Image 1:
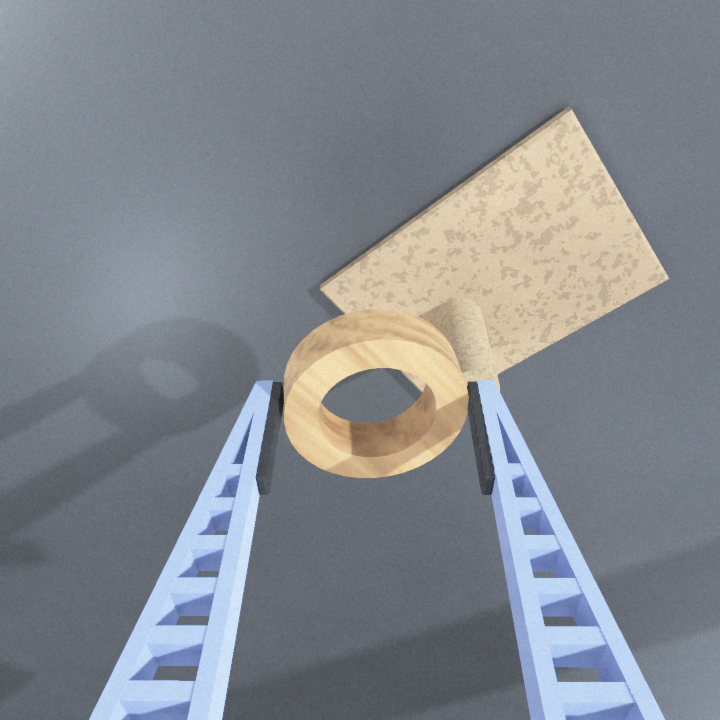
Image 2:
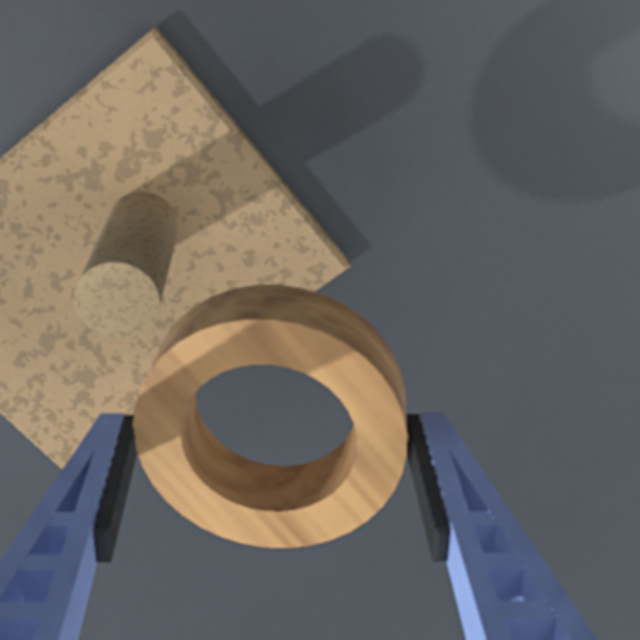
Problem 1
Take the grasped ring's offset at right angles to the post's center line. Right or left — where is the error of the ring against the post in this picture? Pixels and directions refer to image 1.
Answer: Left
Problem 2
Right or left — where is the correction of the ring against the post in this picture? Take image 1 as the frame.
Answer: Right
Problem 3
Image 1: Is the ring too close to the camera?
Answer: Yes.
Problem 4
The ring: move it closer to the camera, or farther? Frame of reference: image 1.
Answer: Farther
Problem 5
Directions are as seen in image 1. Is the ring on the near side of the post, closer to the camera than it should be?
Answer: Yes
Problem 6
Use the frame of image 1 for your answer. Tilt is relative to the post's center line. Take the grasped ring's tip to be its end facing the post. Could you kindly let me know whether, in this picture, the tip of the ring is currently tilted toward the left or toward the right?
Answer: The tip is tilted toward the left.
